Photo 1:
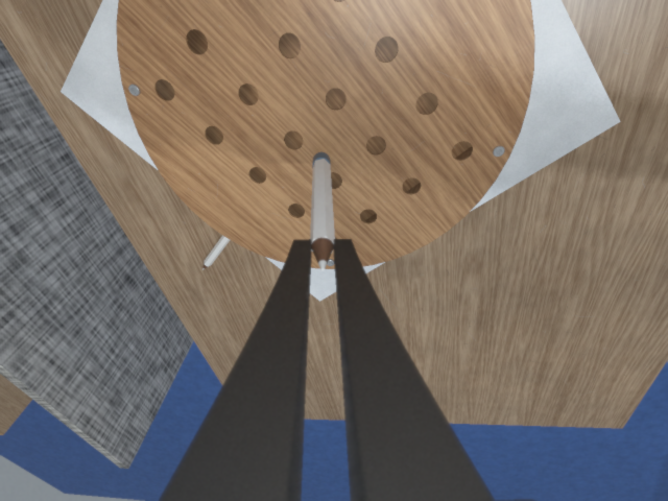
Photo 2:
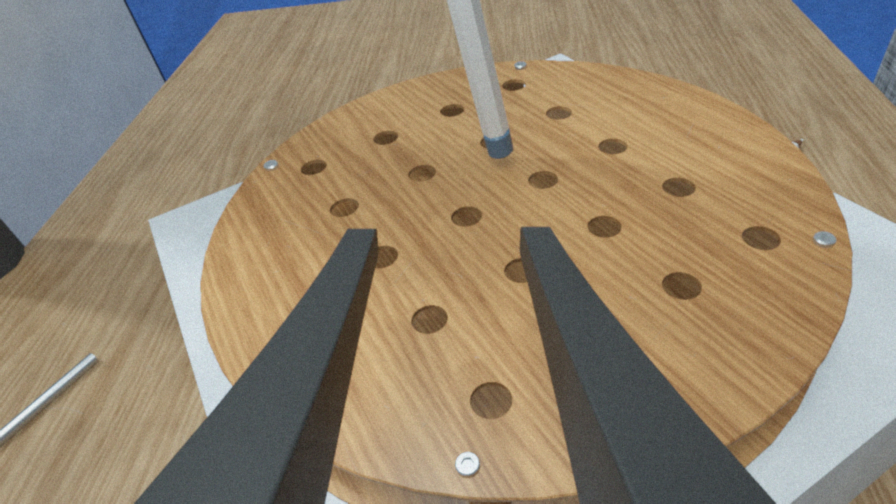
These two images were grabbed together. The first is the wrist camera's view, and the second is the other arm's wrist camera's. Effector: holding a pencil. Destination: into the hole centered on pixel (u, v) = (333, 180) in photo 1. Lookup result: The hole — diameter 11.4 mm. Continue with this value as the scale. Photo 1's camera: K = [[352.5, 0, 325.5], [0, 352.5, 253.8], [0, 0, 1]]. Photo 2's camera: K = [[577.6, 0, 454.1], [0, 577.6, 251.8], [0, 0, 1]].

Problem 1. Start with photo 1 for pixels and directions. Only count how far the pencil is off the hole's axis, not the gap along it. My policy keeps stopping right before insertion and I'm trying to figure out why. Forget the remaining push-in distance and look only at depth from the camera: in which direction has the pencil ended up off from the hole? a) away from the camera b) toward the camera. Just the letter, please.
b

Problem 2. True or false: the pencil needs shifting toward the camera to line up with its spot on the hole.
False

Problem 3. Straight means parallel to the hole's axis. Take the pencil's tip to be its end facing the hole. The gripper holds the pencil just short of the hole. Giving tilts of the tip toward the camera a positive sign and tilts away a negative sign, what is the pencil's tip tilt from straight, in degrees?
-3.7°

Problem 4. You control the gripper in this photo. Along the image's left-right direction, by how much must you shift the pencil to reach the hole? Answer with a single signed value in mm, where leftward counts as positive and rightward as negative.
-10 mm

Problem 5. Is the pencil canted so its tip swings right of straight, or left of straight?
Left
